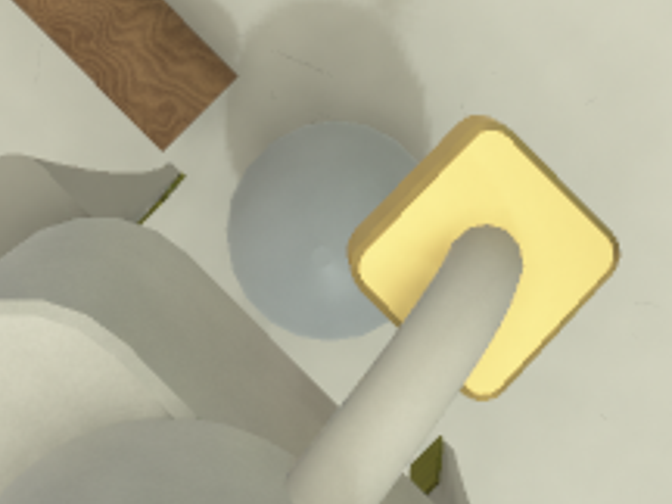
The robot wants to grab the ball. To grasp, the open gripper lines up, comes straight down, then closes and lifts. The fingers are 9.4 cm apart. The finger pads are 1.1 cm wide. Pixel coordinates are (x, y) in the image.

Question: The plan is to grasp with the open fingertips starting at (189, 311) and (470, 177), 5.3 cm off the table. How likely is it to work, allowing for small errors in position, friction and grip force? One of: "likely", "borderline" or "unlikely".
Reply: borderline
